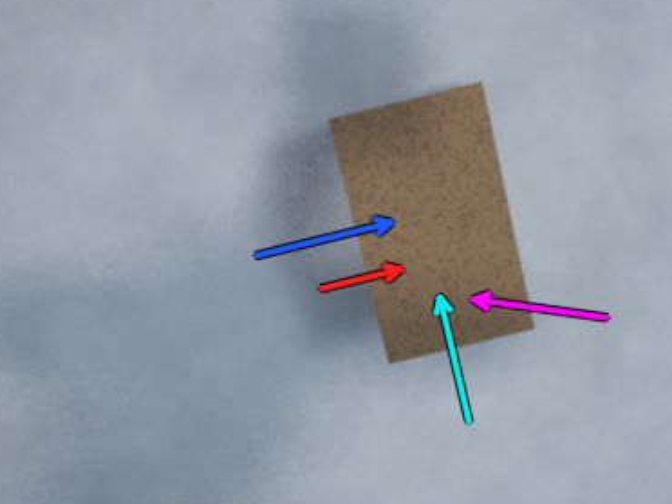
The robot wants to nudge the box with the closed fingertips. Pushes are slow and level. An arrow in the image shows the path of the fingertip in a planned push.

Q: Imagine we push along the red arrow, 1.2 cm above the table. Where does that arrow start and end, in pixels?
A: From (321, 288) to (400, 269)

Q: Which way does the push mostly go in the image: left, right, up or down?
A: right

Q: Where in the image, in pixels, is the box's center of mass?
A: (423, 217)

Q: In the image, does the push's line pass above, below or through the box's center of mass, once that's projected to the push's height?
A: Below it

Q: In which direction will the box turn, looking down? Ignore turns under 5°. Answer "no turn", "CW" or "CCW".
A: CCW
